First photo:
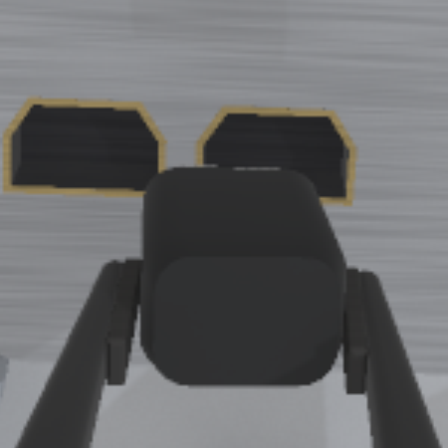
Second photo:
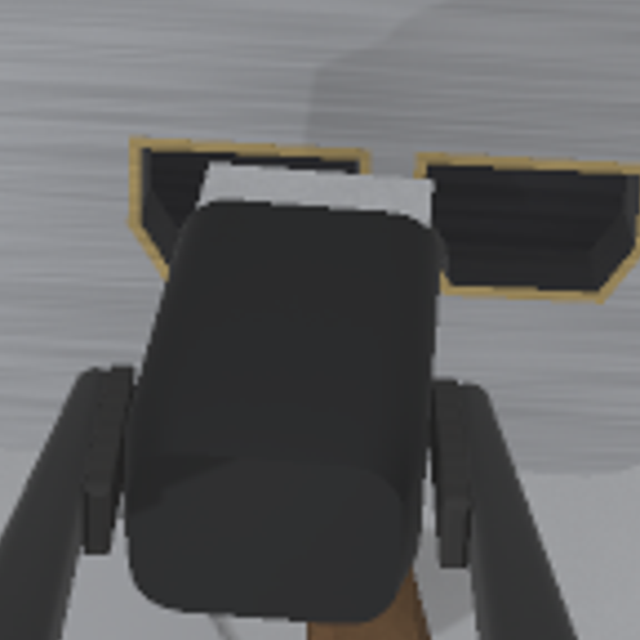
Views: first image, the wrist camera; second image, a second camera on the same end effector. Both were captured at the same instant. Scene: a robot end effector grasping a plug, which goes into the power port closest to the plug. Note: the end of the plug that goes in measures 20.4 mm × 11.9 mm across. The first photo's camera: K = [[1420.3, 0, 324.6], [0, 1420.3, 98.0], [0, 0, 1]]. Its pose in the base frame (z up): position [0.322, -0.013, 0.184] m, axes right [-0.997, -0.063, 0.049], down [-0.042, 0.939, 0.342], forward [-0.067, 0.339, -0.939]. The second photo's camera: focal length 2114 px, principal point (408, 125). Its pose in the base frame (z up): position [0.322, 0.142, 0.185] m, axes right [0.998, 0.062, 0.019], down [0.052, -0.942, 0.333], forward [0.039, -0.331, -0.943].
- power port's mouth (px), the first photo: (276, 155)
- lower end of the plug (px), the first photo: (225, 207)
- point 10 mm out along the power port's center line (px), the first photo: (277, 183)
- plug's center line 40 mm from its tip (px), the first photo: (244, 306)
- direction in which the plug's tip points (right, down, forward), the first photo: [-0.12, -0.20, 0.97]
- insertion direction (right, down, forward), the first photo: [-0.05, -0.34, 0.94]
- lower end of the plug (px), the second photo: (318, 226)
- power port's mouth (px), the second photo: (248, 215)
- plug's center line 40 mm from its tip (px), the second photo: (271, 497)
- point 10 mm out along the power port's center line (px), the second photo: (242, 255)
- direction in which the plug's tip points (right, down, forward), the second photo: [0.05, -0.47, 0.88]
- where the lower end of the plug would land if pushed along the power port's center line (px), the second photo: (321, 183)
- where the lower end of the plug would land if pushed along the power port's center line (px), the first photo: (227, 176)
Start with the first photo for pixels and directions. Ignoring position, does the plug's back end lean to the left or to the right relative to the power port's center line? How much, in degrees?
right, 4°
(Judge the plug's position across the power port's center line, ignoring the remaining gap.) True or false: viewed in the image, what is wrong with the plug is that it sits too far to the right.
False
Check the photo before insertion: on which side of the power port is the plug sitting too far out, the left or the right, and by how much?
The left, 7.1 mm
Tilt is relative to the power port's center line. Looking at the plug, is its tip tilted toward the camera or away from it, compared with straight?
away
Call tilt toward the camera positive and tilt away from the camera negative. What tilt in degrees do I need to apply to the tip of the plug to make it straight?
+9°
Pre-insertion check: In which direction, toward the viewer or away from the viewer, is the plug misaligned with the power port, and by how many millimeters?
Away from the viewer, 3.3 mm
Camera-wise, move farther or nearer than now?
Nearer
